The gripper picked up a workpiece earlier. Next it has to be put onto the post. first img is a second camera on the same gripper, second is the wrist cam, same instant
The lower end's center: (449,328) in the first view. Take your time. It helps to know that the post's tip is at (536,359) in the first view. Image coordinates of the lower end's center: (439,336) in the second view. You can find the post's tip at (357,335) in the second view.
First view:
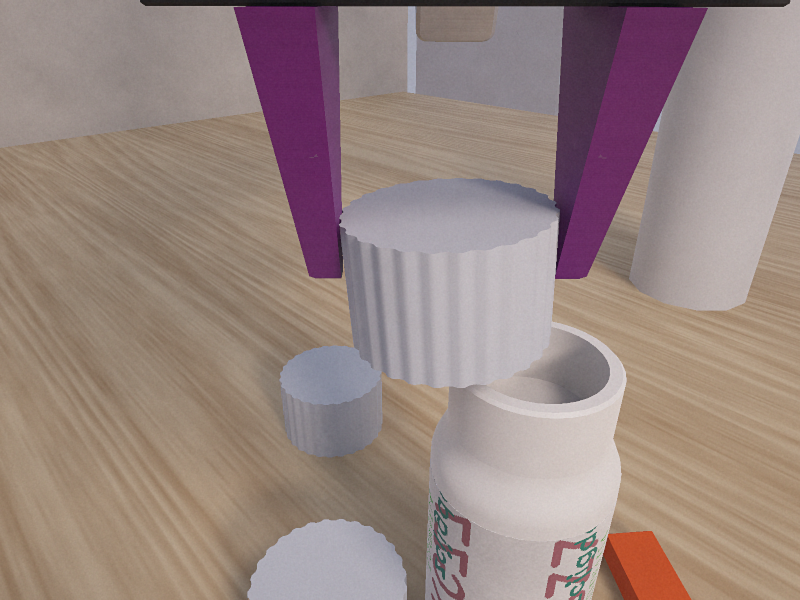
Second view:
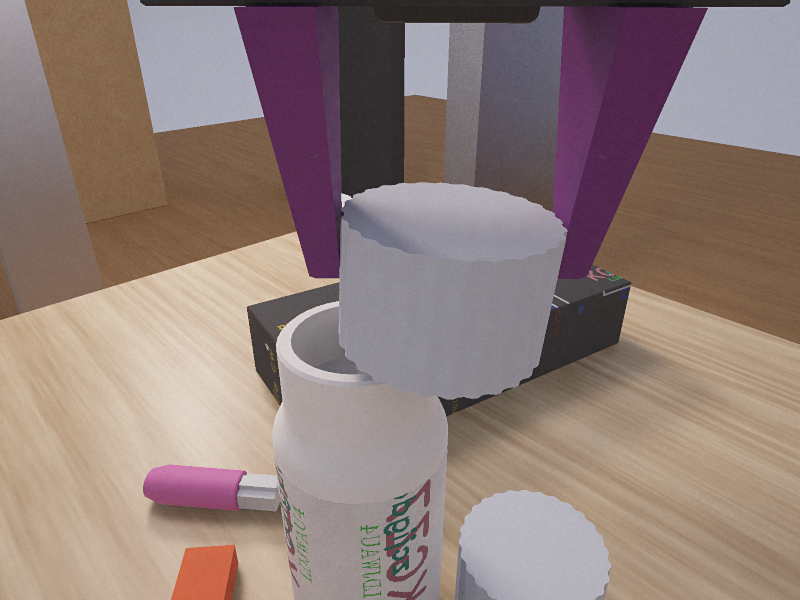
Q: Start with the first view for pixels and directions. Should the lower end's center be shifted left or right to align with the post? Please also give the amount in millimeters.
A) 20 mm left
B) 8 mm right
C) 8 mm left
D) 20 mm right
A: D
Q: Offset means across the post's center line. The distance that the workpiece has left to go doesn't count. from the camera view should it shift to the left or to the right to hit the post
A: to the right
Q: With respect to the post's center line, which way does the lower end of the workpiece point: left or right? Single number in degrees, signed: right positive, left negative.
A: 4
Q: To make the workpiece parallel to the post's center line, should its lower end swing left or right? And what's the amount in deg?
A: Left, 4 degrees
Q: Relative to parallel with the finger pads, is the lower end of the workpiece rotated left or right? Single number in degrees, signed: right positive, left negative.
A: 4
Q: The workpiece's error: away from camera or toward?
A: Away from the camera.
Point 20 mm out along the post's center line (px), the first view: (547,278)
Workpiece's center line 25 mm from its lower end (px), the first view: (447,226)
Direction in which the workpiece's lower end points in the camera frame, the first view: [0.06, 0.88, 0.47]
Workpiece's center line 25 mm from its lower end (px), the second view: (451,232)
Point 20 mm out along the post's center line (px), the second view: (354,258)
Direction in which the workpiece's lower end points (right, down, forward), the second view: [-0.07, 0.88, 0.47]
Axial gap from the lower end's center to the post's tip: 4 mm
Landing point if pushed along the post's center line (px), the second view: (438,351)
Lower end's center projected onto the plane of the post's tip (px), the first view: (449,343)
